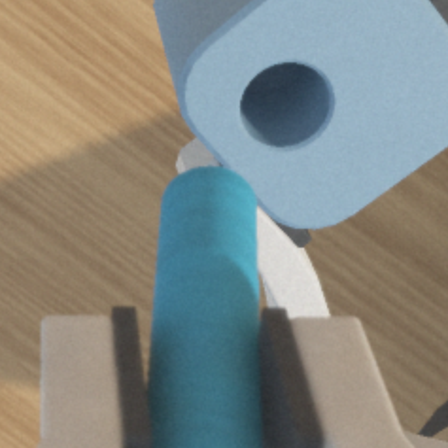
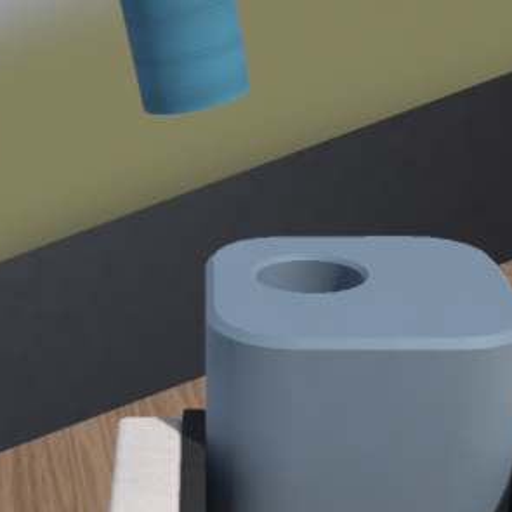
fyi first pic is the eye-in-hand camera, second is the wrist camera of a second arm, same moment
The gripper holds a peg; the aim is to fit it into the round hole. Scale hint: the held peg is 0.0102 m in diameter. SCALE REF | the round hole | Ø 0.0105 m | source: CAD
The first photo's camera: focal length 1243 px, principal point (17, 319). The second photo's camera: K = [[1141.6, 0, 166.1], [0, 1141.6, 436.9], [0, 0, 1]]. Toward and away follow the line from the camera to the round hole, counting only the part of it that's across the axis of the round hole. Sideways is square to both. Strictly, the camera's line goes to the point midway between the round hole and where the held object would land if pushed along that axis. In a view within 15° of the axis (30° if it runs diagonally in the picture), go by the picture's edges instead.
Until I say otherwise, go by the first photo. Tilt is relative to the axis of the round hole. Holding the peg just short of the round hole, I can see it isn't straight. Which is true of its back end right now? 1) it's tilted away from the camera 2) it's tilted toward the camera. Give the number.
1

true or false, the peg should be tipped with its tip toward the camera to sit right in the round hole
false

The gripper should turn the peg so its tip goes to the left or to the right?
So the tip goes to the left.

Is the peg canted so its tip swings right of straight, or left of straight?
Right
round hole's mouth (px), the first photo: (285, 106)
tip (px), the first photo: (208, 205)
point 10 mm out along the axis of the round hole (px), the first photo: (301, 140)
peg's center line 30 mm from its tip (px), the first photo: (203, 398)
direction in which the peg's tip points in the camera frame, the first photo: [0.13, -0.64, 0.76]
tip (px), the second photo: (196, 97)
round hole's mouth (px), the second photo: (309, 272)
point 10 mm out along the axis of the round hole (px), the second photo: (314, 170)
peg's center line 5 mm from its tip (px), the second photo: (185, 43)
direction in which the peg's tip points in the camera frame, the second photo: [0.21, 0.85, 0.48]
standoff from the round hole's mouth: 16 mm
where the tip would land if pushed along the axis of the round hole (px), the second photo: (196, 262)
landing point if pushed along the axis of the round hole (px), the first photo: (192, 146)
